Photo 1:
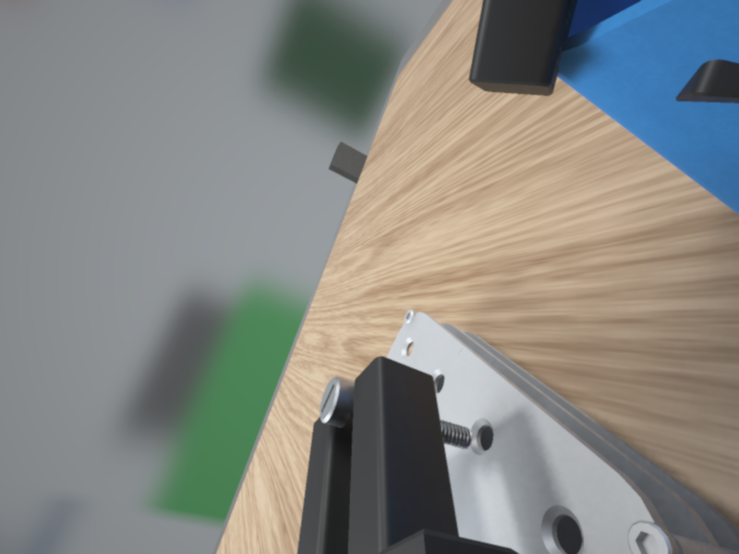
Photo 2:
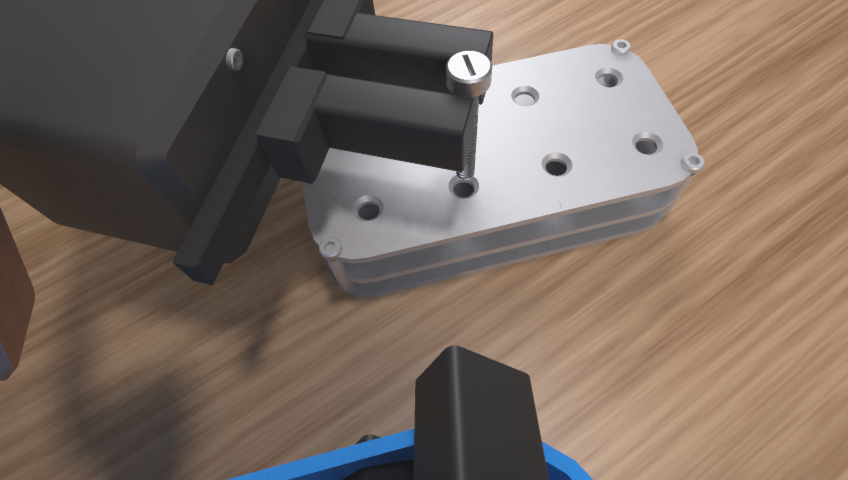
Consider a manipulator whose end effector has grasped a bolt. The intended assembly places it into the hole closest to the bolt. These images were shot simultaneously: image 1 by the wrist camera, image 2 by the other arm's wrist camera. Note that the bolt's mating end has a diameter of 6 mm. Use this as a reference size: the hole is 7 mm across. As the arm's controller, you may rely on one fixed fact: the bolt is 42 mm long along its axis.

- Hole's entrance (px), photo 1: (481, 436)
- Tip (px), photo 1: (466, 438)
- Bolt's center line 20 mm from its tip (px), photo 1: (405, 420)
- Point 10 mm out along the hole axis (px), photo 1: (452, 427)
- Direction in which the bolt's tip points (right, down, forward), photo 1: [0.89, 0.36, 0.29]
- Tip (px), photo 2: (465, 173)
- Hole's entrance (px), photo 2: (463, 185)
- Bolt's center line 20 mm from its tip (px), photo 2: (466, 128)
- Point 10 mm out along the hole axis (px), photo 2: (464, 166)
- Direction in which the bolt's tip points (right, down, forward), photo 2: [0.04, 0.51, 0.86]
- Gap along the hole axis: 3.1 mm
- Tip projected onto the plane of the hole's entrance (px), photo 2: (465, 179)
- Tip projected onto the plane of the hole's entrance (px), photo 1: (474, 441)

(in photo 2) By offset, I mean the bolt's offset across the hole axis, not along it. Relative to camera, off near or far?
Far

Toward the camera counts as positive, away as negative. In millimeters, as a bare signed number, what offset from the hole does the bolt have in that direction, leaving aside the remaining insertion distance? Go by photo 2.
-2.7

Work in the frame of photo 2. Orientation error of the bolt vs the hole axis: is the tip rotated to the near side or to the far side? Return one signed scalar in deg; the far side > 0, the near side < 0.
-2

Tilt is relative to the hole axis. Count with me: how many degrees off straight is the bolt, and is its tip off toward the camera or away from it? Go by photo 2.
2 degrees, toward the camera.

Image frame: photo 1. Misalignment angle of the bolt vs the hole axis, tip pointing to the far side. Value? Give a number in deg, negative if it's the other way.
-1

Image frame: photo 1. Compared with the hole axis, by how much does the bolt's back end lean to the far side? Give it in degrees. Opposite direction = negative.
+1
